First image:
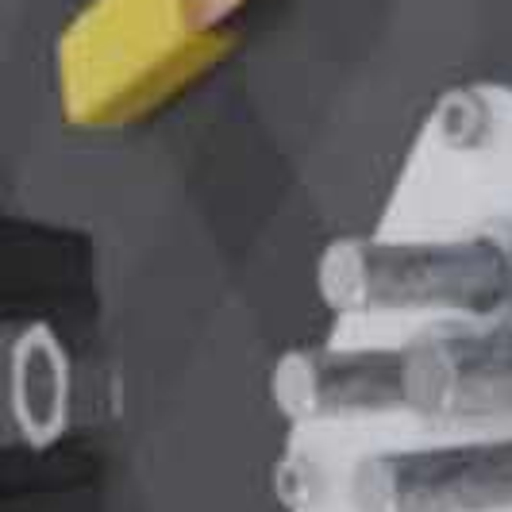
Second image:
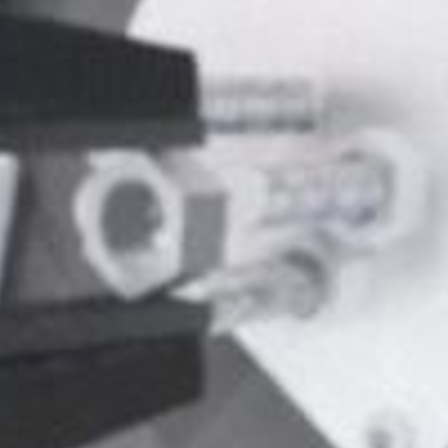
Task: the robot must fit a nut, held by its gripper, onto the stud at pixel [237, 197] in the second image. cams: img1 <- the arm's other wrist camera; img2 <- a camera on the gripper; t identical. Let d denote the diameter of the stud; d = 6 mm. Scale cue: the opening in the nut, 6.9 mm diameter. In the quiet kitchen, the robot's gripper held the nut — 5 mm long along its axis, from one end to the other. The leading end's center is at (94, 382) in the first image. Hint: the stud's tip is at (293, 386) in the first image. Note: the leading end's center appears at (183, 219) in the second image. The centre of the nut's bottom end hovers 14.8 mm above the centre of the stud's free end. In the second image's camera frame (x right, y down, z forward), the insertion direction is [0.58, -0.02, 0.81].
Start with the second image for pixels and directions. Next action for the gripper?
Shift the nut 0.0014 m toward the top of the picture and 0.0084 m to the far side. Then guide it straight on.

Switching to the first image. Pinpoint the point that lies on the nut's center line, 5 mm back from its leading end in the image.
(40, 385)

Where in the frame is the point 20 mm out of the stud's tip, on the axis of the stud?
(83, 399)

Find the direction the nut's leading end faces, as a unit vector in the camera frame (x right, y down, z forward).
[0.81, -0.02, 0.59]

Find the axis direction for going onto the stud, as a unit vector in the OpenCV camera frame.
[0.81, -0.02, 0.59]

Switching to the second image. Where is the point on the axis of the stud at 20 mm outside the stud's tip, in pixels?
(52, 211)

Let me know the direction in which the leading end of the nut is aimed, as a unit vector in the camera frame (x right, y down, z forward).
[0.58, -0.02, 0.81]

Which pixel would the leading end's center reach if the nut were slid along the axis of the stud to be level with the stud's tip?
(313, 208)

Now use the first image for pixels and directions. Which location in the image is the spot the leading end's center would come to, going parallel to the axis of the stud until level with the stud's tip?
(239, 374)
